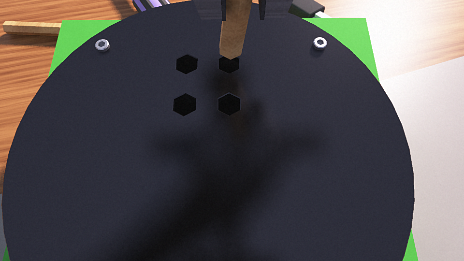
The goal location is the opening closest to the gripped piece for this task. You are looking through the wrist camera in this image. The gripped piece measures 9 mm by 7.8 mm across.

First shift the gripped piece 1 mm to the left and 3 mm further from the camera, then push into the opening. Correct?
Not yet. Tilt the gripped piece's rear end 6 degrees to the left, pivoting on its tip. Then make that move, and guide it straight in.
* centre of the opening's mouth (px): [228, 63]
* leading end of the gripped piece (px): [230, 50]
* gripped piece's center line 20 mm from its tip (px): [236, 10]
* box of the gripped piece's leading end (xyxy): [219, 40, 240, 59]
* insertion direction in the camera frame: [0.00, 0.40, 0.92]
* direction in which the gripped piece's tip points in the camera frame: [-0.10, 0.40, 0.91]
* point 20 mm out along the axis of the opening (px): [228, 29]
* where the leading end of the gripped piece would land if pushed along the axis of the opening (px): [230, 68]
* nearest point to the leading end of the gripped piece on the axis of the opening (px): [228, 44]
